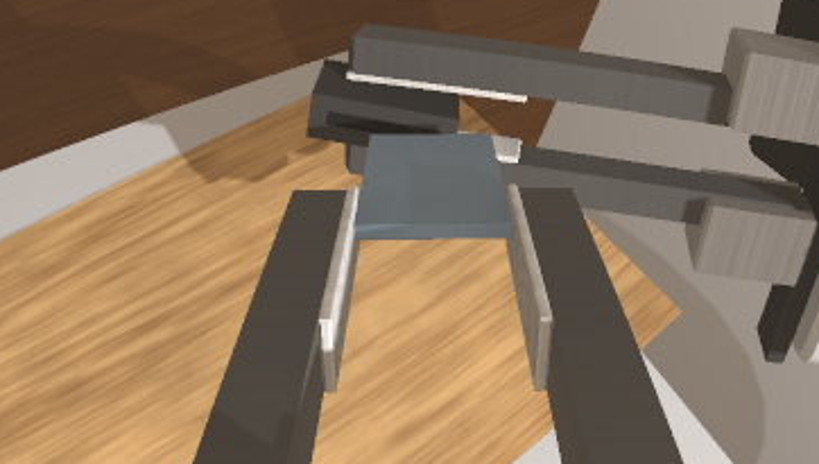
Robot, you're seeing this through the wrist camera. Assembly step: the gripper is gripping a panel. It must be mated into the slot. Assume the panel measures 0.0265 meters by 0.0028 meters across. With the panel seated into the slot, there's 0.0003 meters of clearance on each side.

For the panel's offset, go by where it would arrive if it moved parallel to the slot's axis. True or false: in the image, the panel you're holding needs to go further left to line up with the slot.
True
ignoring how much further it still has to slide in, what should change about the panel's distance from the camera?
make it farther
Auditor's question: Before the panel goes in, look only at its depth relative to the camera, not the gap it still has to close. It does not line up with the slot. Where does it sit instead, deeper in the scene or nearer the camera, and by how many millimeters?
Nearer the camera, 3.9 mm
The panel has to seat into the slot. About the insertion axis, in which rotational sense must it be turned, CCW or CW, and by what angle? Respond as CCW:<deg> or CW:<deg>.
CW:11
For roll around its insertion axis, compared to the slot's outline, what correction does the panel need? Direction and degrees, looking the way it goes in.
Clockwise 11°
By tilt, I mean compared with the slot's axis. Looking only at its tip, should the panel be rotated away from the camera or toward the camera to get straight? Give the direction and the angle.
Toward the camera, 6°
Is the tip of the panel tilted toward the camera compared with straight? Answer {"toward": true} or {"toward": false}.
{"toward": false}
